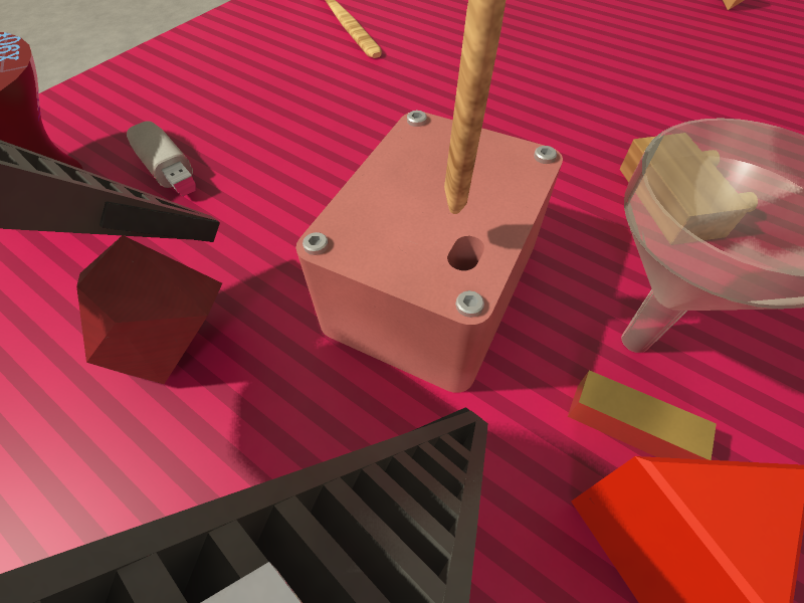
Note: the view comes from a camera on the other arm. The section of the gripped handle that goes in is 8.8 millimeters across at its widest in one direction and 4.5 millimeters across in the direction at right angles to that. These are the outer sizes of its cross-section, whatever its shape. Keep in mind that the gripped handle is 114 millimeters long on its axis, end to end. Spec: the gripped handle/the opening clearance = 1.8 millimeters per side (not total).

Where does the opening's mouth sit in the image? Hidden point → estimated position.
(466, 252)
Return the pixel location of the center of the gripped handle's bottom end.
(453, 205)
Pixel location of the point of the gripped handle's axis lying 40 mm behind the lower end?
(480, 42)
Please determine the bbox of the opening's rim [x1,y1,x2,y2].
[447, 235, 484, 270]
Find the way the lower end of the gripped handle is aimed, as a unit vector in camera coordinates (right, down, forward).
[-0.01, 0.50, 0.87]
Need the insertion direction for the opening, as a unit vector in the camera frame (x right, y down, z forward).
[0.02, 0.57, 0.82]
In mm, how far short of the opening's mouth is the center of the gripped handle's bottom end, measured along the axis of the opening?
12.1 mm
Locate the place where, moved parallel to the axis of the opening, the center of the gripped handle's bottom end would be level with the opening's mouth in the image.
(450, 239)
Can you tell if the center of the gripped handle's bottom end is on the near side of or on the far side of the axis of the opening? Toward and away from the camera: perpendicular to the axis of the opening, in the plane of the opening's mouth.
far side
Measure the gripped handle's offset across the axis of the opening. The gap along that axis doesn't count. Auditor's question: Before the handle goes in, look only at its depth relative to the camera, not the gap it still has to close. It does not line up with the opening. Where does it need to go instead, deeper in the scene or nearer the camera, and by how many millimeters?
Nearer the camera, 3.9 mm
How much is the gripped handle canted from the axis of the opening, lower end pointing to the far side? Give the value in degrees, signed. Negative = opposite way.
4.2
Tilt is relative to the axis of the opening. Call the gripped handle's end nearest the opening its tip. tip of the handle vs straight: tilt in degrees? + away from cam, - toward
+4.2°
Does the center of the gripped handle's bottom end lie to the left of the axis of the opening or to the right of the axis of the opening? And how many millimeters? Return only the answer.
left, 4.5 mm
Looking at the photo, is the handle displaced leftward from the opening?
Yes
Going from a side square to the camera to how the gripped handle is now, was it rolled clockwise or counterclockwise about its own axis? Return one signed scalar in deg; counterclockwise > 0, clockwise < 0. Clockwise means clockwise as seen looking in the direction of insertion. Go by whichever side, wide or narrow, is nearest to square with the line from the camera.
19.2
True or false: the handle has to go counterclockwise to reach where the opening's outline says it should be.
False.
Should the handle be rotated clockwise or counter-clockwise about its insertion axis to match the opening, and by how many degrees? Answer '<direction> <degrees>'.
clockwise 35.8
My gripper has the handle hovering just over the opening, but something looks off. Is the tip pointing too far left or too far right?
Too far left.
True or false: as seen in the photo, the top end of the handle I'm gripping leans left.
False
